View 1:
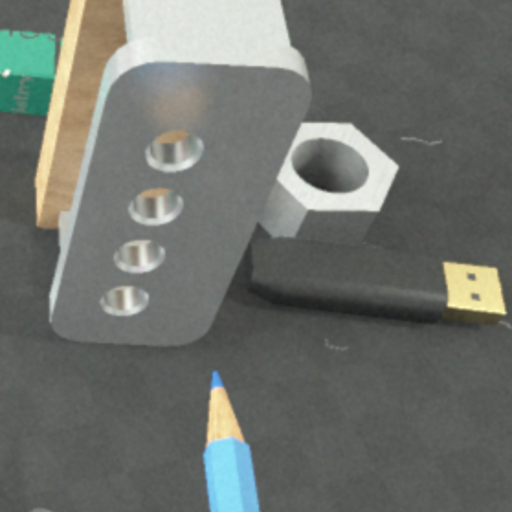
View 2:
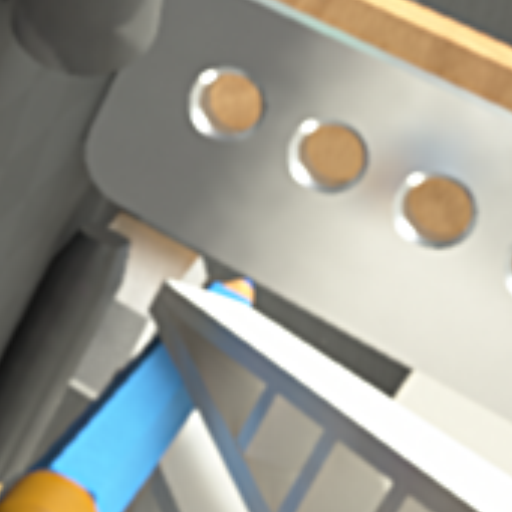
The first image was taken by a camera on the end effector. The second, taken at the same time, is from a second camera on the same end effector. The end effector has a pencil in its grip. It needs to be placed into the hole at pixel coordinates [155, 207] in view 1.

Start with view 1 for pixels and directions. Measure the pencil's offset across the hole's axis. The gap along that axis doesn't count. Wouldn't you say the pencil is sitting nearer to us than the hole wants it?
No
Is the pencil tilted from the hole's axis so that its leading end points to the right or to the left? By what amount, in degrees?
0 degrees
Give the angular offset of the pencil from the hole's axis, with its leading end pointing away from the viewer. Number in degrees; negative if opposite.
5
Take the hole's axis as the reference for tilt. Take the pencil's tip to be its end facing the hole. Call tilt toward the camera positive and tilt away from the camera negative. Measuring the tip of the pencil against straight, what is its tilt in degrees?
-5°
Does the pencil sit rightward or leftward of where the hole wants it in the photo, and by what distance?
Rightward, 6 mm
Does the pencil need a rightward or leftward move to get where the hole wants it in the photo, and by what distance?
Leftward, 6 mm
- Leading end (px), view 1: [215, 372]
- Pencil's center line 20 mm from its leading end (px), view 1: [229, 471]
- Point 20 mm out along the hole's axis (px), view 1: [166, 298]
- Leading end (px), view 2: [247, 282]
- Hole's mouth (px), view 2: [435, 210]
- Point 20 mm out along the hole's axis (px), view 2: [400, 242]
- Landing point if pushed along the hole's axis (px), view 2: [307, 237]
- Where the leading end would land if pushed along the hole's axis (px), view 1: [198, 251]
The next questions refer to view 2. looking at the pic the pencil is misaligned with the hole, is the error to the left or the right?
to the left
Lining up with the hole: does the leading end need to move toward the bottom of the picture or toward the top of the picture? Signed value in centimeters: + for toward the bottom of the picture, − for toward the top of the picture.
-0.5
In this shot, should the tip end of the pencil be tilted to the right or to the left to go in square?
It should be tilted to the right.
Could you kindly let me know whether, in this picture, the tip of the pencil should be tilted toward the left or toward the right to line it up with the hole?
The tip should be tilted toward the right.
